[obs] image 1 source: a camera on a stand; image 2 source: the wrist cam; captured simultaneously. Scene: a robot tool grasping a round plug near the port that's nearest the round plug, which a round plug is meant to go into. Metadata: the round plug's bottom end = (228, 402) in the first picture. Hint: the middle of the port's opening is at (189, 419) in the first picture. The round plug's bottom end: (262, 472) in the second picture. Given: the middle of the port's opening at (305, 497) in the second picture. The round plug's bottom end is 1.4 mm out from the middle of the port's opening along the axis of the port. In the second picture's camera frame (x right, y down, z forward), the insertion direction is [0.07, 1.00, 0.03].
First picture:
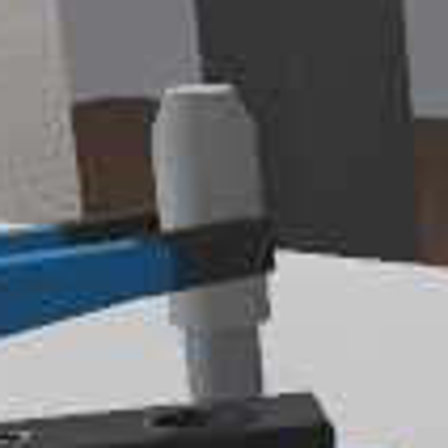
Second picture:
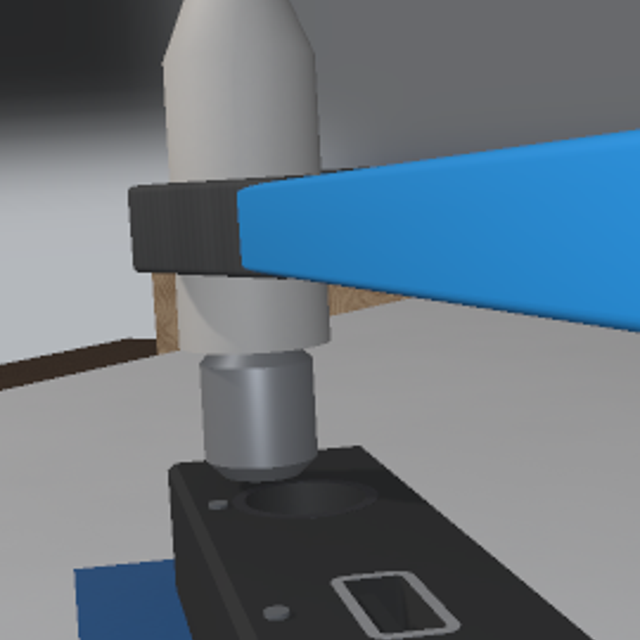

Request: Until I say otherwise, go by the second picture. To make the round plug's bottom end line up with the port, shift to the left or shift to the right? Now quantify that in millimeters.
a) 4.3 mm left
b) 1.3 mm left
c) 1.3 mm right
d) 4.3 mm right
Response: d
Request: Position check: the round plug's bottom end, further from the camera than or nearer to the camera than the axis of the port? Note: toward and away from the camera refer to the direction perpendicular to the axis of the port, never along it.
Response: Further
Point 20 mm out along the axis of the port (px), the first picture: (176, 299)
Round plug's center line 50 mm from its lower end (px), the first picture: (200, 99)
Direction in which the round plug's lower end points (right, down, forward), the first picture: [0.02, 0.94, 0.35]
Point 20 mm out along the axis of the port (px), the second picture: (292, 304)
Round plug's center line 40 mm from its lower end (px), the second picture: (241, 102)
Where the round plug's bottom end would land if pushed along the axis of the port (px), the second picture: (263, 485)
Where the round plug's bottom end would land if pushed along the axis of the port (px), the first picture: (229, 410)
